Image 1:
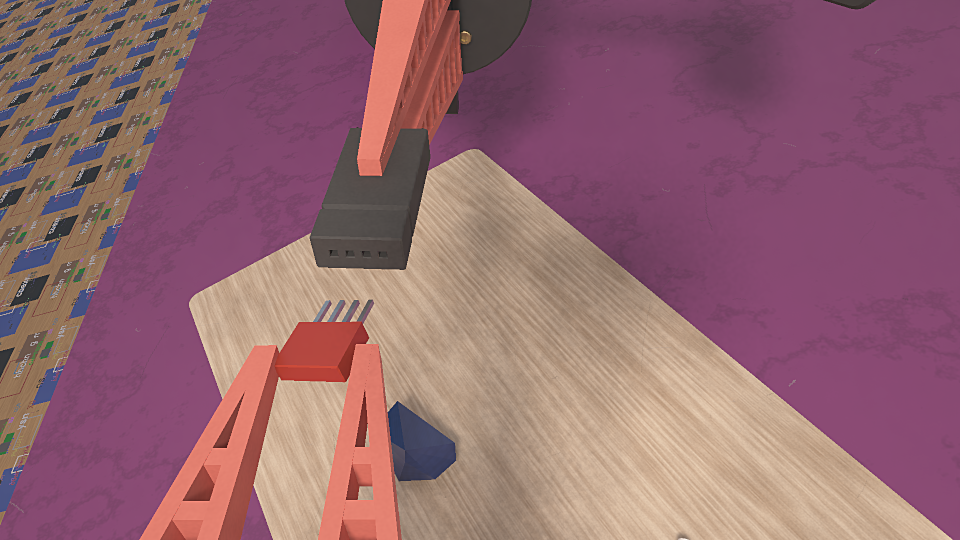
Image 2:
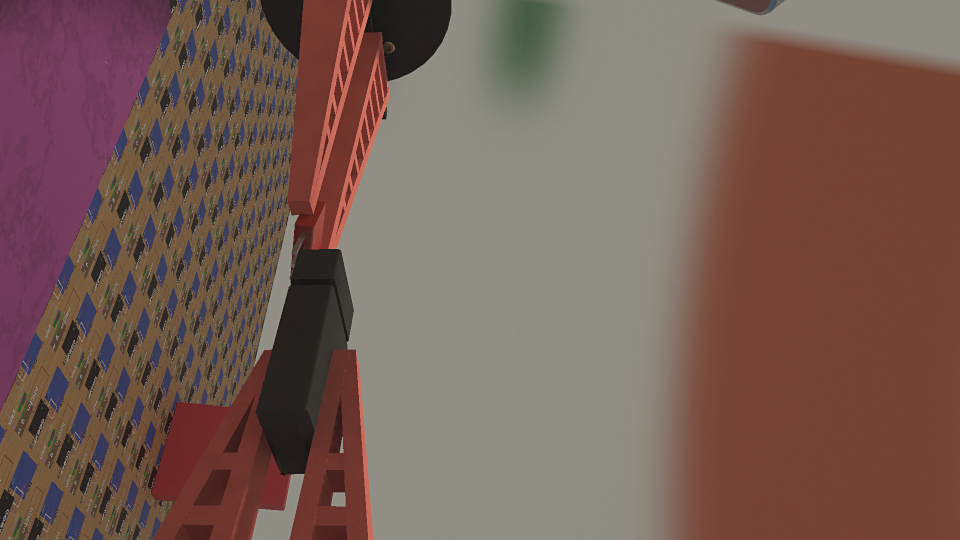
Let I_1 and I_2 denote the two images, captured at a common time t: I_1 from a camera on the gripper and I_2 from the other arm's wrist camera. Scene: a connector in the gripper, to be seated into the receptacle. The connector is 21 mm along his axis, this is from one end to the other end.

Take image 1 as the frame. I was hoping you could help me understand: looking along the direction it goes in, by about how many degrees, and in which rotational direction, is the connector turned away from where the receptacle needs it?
13° counterclockwise
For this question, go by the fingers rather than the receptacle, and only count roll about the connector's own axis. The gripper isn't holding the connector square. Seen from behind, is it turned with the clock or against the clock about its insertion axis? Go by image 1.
It's turned against the clock.
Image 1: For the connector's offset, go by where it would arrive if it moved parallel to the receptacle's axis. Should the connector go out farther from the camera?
No
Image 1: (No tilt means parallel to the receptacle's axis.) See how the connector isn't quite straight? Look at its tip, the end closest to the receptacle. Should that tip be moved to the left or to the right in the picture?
Left
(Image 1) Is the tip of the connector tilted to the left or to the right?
The tip is tilted to the right.
